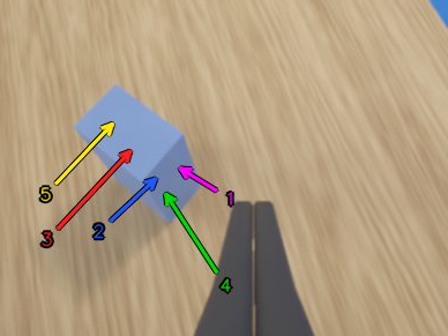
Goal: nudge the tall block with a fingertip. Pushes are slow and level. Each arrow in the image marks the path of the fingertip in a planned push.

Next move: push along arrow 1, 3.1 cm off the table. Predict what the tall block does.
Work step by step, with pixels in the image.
The push goes from (216, 190) to (180, 168).
In the image, it goes mostly left.
The center of mass is at (145, 160). Projected to the push's height, it's at (149, 167).
The push's line passes above the center of mass.
Pushing left, above the center of mass, turns it counterclockwise.
Answer: It slides, and turns counterclockwise by about 10° (seen from above).
